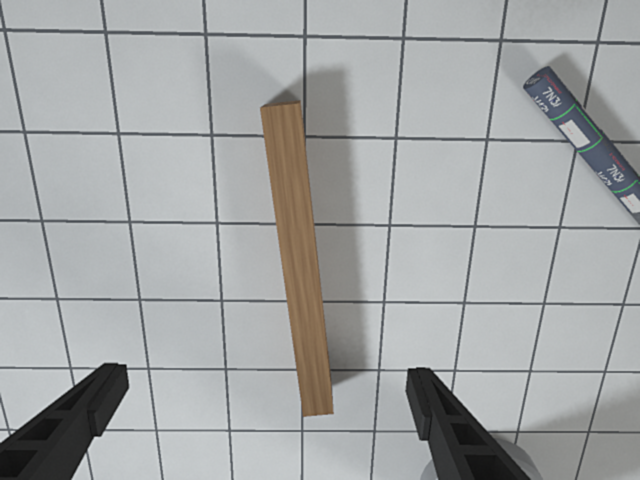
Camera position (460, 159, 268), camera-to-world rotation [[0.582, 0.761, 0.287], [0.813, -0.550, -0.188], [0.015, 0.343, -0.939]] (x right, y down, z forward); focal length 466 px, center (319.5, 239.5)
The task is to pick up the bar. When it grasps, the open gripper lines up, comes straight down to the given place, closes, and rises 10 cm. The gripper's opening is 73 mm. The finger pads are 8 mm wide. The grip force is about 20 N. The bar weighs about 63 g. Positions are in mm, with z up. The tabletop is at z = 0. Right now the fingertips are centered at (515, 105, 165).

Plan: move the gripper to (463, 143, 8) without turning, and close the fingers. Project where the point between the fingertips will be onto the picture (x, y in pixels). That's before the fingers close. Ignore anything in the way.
(291, 93)

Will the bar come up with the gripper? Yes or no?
No

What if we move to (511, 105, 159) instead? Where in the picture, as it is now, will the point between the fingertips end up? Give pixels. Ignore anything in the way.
(261, 352)

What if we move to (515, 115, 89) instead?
(304, 251)

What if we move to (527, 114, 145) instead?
(321, 347)

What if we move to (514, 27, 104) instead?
(133, 376)

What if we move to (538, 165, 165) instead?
(513, 319)

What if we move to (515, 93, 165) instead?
(234, 397)

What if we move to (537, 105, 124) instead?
(315, 347)

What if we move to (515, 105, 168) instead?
(267, 383)
